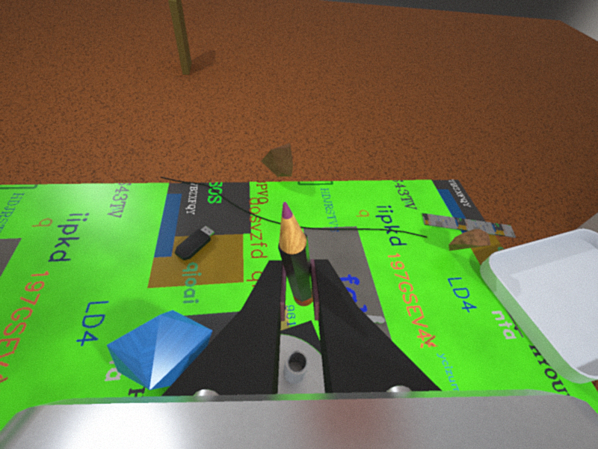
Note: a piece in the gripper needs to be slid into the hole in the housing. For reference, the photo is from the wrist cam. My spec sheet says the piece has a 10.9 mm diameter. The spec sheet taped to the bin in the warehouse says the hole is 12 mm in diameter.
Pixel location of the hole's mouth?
(297, 361)
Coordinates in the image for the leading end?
(304, 296)
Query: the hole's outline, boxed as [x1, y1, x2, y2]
[288, 351, 306, 370]
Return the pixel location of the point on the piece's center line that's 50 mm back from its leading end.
(296, 257)
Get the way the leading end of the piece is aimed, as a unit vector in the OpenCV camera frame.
[0.08, 0.50, 0.86]
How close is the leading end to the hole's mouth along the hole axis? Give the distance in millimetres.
68 mm
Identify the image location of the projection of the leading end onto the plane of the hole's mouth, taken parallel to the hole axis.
(293, 340)
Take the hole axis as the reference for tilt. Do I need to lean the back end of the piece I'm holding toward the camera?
No.
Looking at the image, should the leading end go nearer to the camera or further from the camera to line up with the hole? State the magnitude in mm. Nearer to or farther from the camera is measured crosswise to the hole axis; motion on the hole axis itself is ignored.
Nearer, 12 mm
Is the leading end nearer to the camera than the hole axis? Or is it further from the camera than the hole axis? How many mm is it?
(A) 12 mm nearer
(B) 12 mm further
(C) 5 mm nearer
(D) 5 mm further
B
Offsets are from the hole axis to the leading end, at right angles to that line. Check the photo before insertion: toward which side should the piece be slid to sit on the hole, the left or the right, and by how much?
The right, 7 mm
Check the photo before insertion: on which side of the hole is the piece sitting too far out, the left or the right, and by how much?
The left, 7 mm
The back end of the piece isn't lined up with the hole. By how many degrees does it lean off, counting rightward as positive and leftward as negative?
-6.9°
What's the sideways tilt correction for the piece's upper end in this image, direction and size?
Right, 6.9°
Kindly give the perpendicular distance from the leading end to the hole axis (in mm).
14 mm
